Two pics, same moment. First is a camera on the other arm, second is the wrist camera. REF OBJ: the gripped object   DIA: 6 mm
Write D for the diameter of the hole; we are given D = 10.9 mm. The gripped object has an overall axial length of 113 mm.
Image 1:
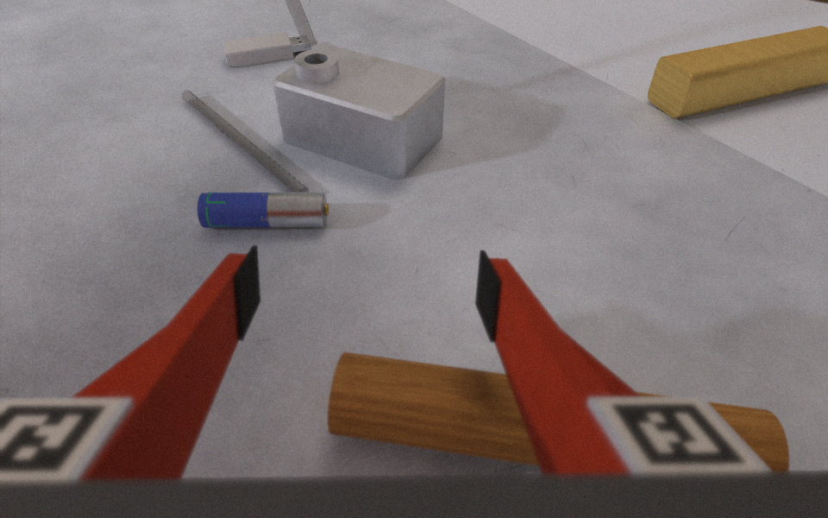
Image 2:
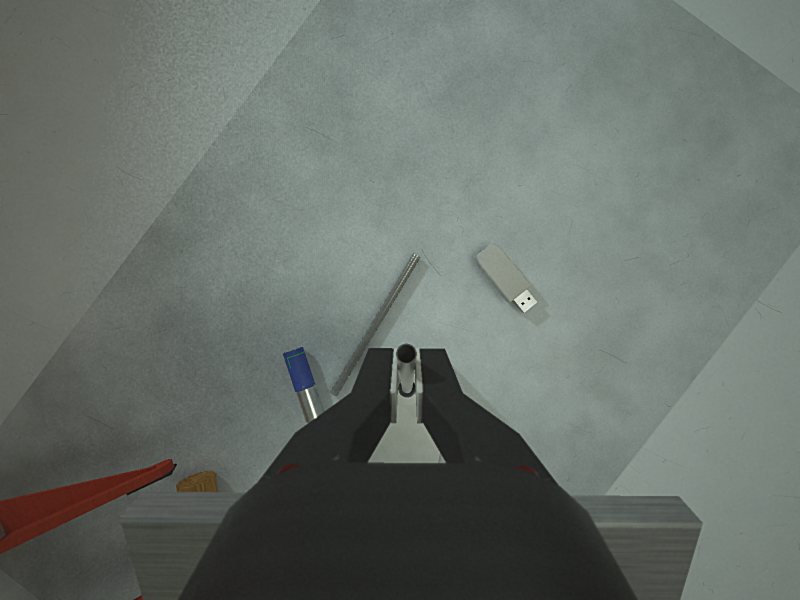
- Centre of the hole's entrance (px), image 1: (316, 58)
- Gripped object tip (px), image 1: (310, 44)
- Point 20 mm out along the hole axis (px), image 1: (310, 14)
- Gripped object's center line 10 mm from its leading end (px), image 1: (301, 22)
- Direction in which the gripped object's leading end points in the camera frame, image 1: [0.29, 0.74, 0.60]
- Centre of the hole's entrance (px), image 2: (407, 388)
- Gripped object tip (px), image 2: (407, 387)
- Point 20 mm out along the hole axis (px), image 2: (407, 397)
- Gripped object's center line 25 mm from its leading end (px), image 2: (406, 383)
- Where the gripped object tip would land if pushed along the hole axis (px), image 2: (407, 385)
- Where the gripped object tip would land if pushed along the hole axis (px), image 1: (312, 58)

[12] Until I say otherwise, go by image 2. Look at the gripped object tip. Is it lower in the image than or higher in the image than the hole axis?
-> Higher

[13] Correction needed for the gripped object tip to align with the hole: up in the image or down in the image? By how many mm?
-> 1.8 mm down

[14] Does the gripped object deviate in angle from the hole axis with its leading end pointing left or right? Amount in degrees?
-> 0 degrees

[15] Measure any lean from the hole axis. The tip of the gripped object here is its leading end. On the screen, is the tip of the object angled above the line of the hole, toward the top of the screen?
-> No
